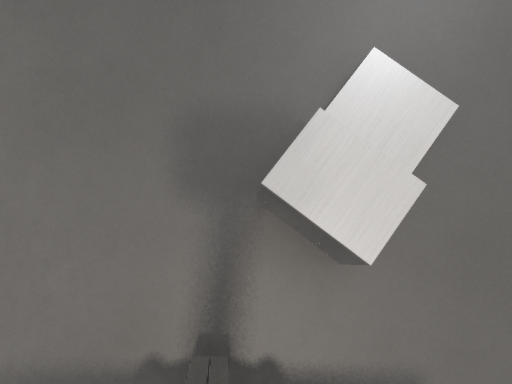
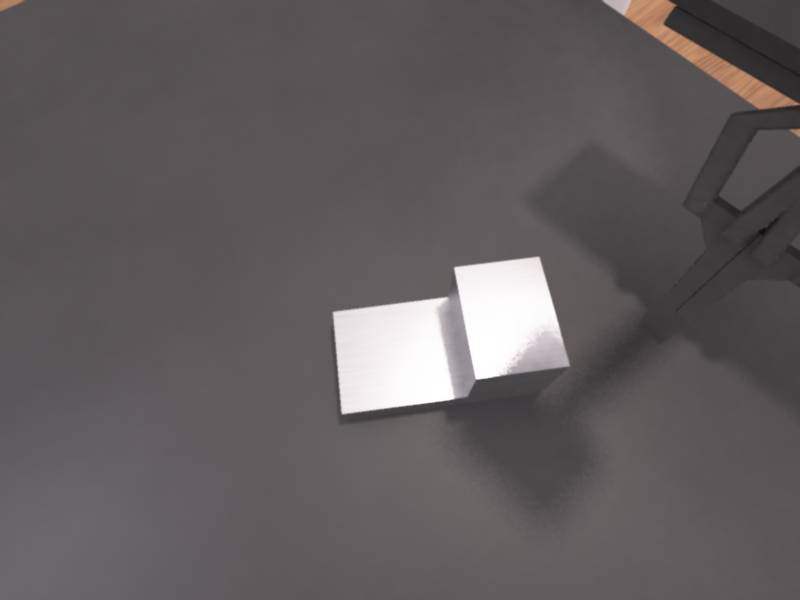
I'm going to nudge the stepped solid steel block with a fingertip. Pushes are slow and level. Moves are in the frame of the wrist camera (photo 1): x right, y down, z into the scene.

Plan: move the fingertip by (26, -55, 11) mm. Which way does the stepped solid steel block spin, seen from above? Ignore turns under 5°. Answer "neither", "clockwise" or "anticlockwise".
clockwise

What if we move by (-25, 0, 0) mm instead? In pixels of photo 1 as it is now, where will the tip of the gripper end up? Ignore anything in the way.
(133, 371)

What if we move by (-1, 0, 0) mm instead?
(207, 370)

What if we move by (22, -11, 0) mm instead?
(278, 338)

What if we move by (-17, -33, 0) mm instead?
(157, 270)
